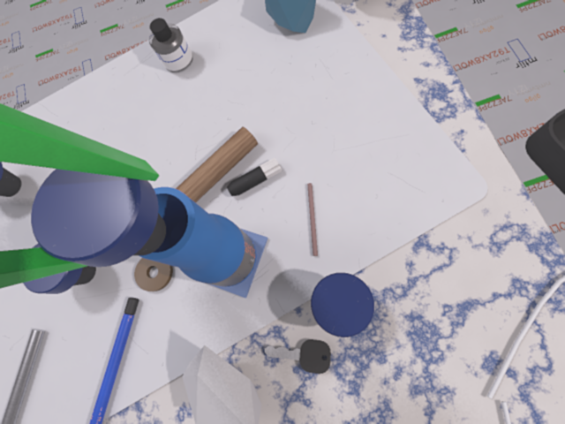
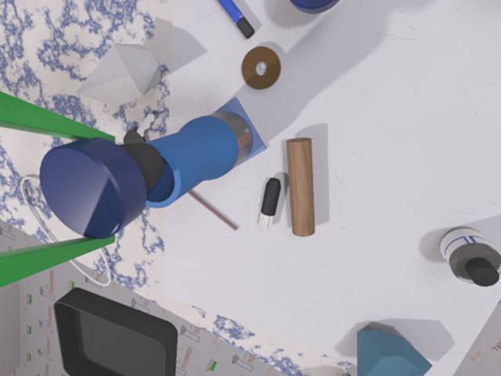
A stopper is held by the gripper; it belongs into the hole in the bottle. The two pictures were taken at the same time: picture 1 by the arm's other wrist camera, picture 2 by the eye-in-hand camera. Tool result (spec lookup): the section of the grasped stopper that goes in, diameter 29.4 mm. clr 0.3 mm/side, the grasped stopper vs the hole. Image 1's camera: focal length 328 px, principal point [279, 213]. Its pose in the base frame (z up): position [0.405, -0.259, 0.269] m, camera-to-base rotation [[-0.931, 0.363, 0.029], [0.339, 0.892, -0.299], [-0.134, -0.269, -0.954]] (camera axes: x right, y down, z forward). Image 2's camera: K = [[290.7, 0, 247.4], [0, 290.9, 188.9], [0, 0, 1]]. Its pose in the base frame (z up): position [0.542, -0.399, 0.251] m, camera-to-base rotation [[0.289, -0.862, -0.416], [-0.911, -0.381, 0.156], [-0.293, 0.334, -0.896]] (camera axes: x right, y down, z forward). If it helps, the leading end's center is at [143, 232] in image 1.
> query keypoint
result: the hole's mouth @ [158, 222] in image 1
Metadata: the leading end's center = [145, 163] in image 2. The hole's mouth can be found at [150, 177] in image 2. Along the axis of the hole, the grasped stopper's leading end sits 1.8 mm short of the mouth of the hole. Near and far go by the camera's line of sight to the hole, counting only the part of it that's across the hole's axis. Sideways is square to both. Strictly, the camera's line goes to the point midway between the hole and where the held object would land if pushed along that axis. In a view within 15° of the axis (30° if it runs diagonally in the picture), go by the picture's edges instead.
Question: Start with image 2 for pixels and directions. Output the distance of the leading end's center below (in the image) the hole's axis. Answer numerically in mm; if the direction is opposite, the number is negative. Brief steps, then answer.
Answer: Leading end at [145, 163], hole at [150, 177]
Gap along the axis ≈ 1.8 mm
Pushed straight in, it lands at [147, 162]
Its miss has a component of 14.7 px up in the image
Scale that way ≈ 1.89 px/mm
Offset = 14.7 / 1.89 = 7.8 mm
=> -7.8
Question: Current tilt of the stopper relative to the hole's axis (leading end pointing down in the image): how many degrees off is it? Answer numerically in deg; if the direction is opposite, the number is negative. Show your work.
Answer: Leading end at [145, 163]
30 mm back along its center line: [104, 183]
If it were straight, that would be at [103, 180]
The difference has a component of 3.1 px down in the image
At about 2.35 px/mm, that's 3.1 / 2.35 = 1.3 mm
Its tail end leans asin(1.3 / 30) = 2° that way, so its leading end points up in the image
=> -2
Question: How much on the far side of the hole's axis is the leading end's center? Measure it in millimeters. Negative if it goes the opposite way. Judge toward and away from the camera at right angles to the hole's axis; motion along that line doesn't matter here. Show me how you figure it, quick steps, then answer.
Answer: Image 2: leading end at [145, 163], hole at [150, 177]
Image 1: leading end at [143, 232], hole at [158, 222]
Let g be the gap along the axis, d the offset away from image 2's camera, and s the offset downward in image 2
s ≈ -7.8 mm
In image 2 it looks -1.4 mm out along the axis: 0.64 g + 0.77 d + 0.03 s = -1.4
In image 1 it looks 3.6 mm out along the axis: 0.52 g - 0.86 d - 0.01 s = 3.6
Solving: g = 1.8 mm, d = -3.0 mm
=> -3.0
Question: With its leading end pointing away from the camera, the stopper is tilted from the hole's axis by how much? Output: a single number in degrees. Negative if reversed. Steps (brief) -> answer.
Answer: If it were straight, the stopper would be seen about 39° from end-on
It's seen about 41° from end-on
Its tail end leans 41 - 39 = 2° away from the camera, so its leading end points towards the camera
=> -2
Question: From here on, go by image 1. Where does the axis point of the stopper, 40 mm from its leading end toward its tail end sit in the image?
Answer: [90, 206]
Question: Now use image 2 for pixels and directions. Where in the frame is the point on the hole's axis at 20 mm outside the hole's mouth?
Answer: [125, 189]
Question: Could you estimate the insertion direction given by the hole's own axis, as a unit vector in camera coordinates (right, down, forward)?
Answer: [0.29, -0.33, 0.90]
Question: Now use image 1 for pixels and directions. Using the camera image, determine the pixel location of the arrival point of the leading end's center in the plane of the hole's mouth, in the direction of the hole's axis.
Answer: [145, 233]
